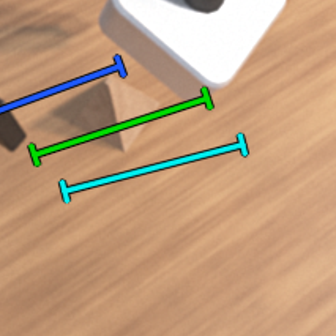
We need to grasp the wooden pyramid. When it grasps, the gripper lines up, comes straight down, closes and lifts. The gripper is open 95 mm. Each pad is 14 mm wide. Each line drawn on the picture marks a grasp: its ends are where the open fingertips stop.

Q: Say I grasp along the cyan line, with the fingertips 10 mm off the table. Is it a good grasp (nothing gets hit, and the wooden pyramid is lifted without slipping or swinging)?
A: No
